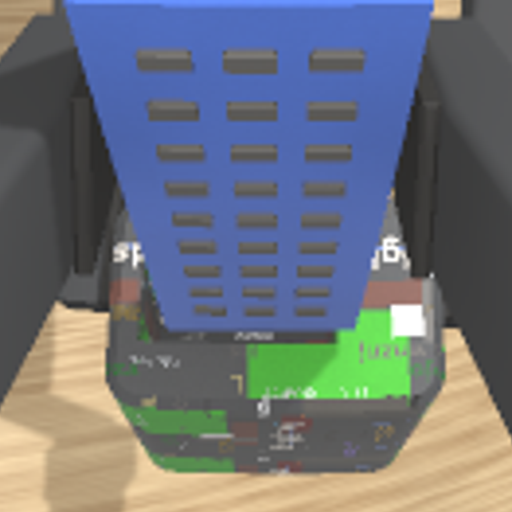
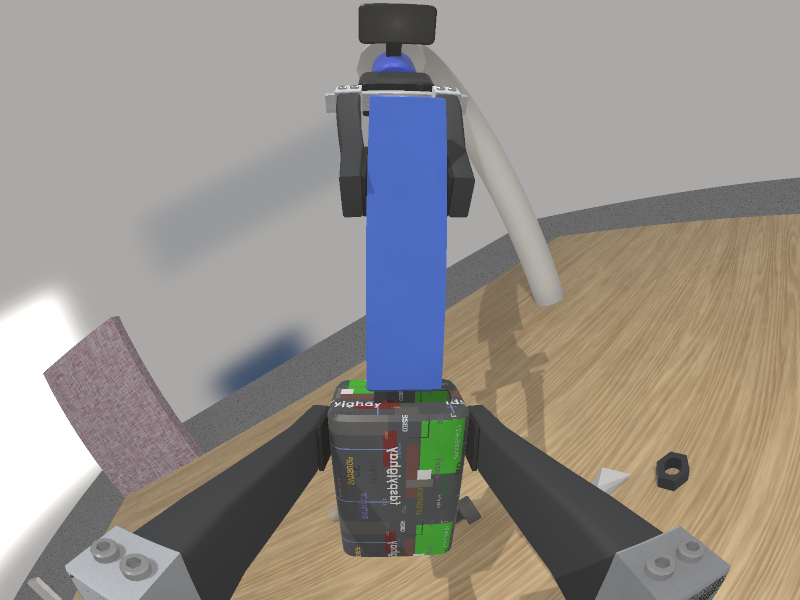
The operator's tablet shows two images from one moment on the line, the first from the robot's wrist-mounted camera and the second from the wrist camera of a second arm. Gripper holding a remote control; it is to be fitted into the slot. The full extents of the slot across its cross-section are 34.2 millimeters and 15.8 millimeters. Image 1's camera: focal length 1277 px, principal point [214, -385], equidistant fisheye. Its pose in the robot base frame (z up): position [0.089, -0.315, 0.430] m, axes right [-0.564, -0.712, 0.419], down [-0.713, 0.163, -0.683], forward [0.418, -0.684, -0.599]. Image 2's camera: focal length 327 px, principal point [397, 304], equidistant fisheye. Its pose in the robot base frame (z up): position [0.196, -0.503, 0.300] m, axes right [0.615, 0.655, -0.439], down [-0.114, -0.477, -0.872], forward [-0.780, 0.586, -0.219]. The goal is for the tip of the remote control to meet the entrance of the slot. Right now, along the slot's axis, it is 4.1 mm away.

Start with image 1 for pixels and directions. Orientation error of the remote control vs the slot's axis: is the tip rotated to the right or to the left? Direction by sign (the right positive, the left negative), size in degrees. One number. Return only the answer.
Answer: 0
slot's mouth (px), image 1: [238, 301]
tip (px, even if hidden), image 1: [261, 296]
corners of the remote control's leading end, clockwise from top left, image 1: [177, 266], [346, 267], [347, 325], [175, 324]
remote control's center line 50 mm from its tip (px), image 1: [258, 207]
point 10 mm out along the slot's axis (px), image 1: [237, 286]
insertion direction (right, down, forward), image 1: [0.03, 0.72, 0.70]
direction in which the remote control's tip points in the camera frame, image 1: [0.04, 0.71, 0.70]
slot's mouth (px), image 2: [412, 395]
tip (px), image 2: [403, 386]
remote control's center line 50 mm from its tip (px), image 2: [405, 271]
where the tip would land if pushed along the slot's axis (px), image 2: [403, 394]
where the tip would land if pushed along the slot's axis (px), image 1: [261, 302]
